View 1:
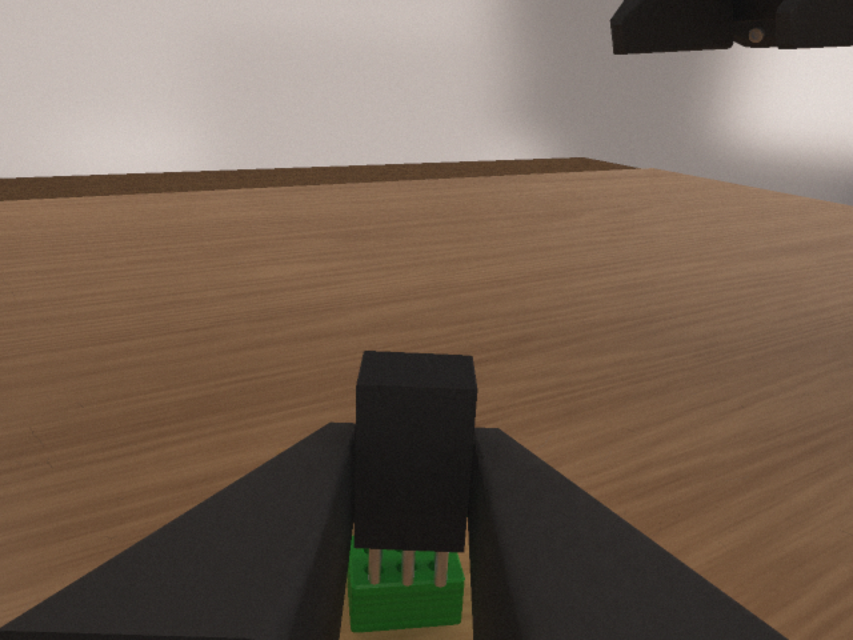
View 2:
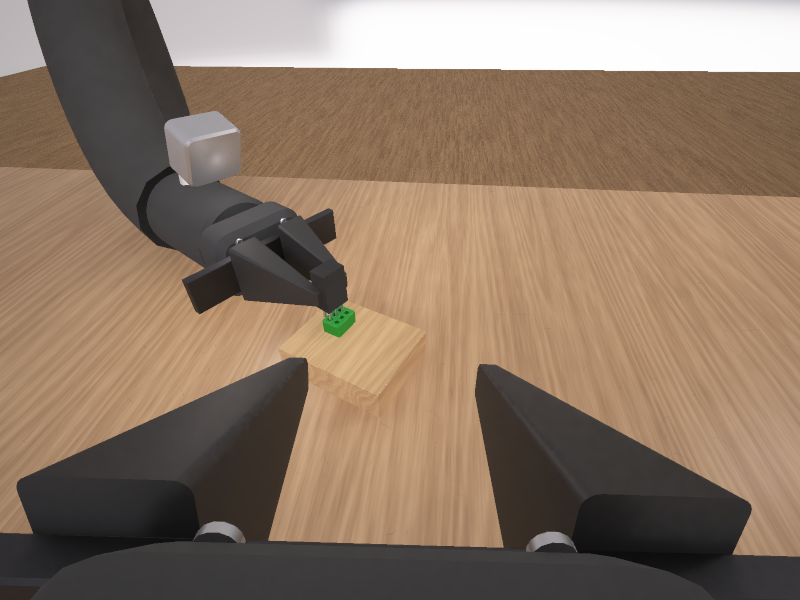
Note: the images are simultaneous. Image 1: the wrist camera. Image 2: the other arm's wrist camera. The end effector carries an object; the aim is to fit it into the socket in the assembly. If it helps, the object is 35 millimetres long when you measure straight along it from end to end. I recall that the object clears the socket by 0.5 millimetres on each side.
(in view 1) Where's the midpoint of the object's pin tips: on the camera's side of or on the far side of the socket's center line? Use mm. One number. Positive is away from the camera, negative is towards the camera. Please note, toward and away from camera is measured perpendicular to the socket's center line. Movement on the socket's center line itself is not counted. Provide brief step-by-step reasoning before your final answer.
View 1: tip at [407, 570], socket at [404, 555]
View 2: tip at [333, 313], socket at [338, 315]
Let g be the gap along the axis, d the offset away from view 1's camera, and s the offset to the right in view 1
s ≈ 0.7 mm
In view 1 it looks -2.1 mm out along the axis: 0.78 g + 0.63 d = -2.1
In view 2 it looks 1.7 mm out along the axis: 0.75 g - 0.52 d - 0.41 s = 1.7
Solving: g = 0.2 mm, d = -3.6 mm
So: -3.6
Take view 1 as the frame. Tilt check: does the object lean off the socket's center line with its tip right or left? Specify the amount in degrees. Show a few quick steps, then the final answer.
Tip at [407, 570]
30 mm back along its center line: [416, 400]
If it were straight, that would be at [416, 400]
The difference has a component of 0.0 px left
At about 6.97 px/mm, that's 0.0 / 6.97 = 0.0 mm
Its rear end leans asin(0.0 / 30) = 0° that way
So: 0°
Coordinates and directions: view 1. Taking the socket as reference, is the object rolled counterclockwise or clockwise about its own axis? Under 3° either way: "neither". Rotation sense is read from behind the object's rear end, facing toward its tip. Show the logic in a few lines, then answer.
Across its tip, its midline runs from [371, 568] to [444, 571]
Matched to the socket, that would run from [371, 572] to [443, 567]
So it's rolled about 9° clockwise
So: clockwise
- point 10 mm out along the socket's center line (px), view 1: [406, 504]
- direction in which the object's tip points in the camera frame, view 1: [-0.05, 0.94, 0.35]
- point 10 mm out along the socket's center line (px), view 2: [336, 303]
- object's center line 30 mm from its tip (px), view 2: [327, 275]
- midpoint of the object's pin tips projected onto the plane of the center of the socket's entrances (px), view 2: [333, 313]
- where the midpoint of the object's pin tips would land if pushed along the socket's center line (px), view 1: [407, 570]
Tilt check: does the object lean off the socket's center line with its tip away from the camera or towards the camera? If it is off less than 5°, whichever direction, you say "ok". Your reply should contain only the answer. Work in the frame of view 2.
ok
